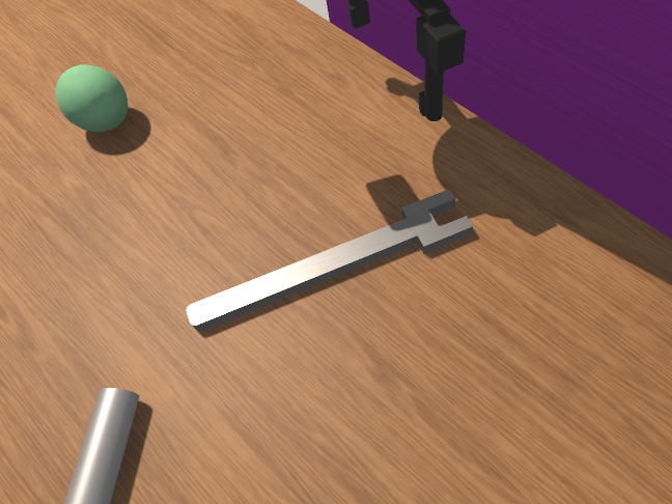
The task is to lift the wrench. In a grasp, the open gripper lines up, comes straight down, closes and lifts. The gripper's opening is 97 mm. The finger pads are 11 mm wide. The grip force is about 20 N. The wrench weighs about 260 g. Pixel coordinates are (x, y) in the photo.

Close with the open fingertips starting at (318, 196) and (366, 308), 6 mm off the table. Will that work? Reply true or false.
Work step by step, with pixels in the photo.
Way in: clear.
The fingers overlap it by 4 mm from their tips.
Width at the pads: 15 mm
Once gripped, the pads press on it head-on.
Weight: about 260 g
Center of mass: (344, 258), 1 mm horizontally from the middle of where it's gripped
The pads can hold that.
Answer: true
